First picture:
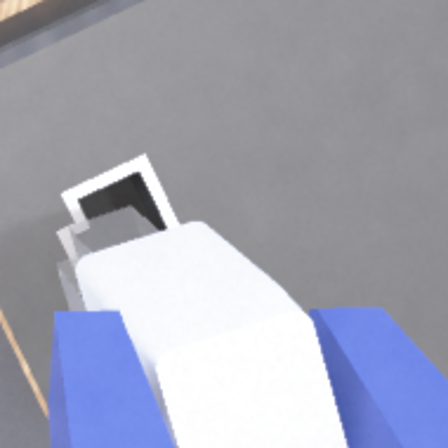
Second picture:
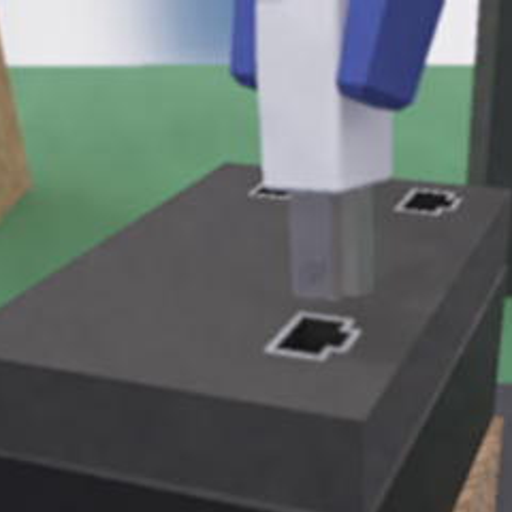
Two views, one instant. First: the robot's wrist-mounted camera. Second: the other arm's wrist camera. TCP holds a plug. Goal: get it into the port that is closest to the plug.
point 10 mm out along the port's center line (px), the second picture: (308, 273)
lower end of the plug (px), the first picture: (115, 270)
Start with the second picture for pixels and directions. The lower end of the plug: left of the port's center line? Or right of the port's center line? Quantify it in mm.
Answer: right, 3.4 mm
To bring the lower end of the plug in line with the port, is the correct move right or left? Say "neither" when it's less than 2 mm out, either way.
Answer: left
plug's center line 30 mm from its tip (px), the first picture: (221, 389)
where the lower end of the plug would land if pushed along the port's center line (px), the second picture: (333, 337)
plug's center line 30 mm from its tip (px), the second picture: (326, 67)
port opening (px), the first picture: (134, 237)
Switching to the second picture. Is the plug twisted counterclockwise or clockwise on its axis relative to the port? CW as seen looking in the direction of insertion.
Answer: clockwise
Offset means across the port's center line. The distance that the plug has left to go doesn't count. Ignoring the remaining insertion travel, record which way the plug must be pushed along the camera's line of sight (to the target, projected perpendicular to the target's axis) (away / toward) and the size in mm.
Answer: Away, 1.0 mm
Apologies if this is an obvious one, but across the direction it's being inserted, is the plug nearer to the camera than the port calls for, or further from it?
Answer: nearer
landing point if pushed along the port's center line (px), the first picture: (103, 254)
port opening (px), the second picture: (310, 335)
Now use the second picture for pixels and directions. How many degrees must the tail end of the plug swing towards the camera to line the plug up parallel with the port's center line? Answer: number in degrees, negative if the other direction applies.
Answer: 9.3
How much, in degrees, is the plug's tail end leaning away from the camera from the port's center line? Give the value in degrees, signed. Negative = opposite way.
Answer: 9.3
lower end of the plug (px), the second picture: (332, 290)
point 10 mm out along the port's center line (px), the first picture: (151, 256)
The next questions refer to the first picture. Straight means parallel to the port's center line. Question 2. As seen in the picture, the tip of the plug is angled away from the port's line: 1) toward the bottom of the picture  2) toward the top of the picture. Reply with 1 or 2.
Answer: 2
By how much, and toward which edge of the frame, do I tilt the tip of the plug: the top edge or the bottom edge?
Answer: 6.0° toward the bottom edge
